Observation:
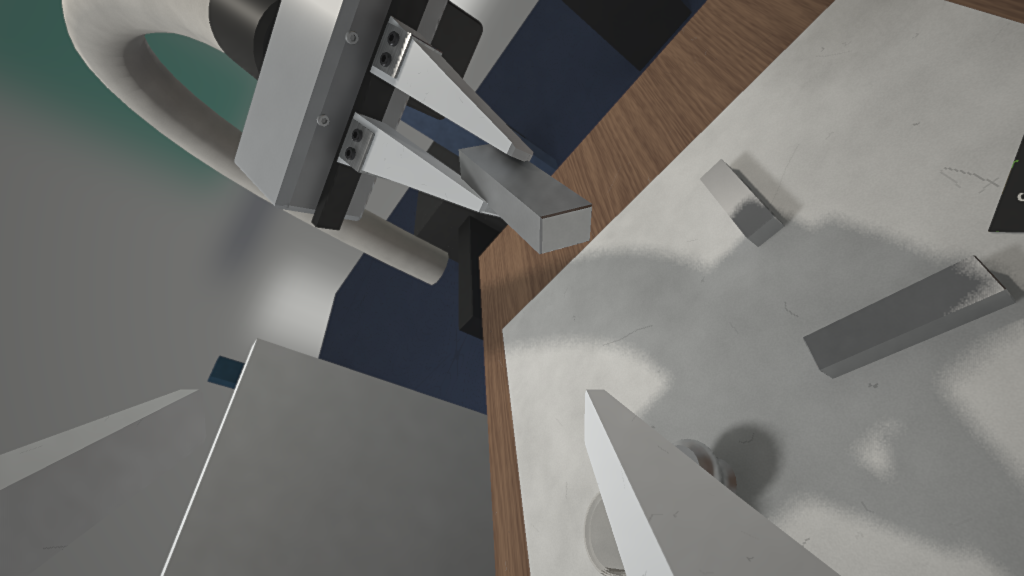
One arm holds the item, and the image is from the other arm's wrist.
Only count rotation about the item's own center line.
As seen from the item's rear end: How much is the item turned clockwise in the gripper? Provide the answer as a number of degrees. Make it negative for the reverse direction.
31.6
